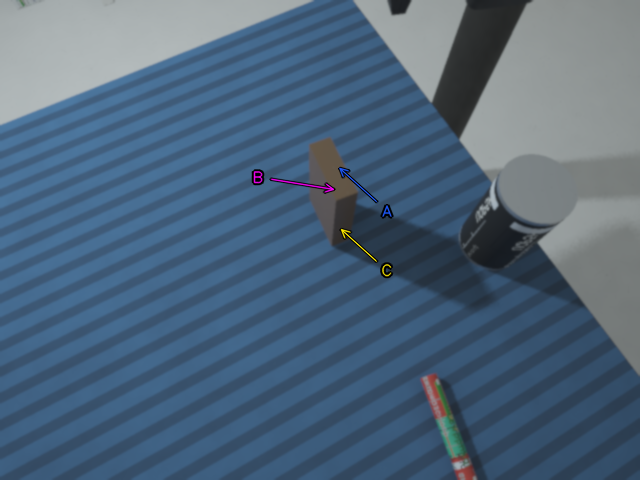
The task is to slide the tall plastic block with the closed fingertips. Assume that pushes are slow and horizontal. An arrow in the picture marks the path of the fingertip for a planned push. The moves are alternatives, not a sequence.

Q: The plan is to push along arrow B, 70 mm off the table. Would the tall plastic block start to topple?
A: Yes.

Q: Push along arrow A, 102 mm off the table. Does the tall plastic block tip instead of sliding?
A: Yes.
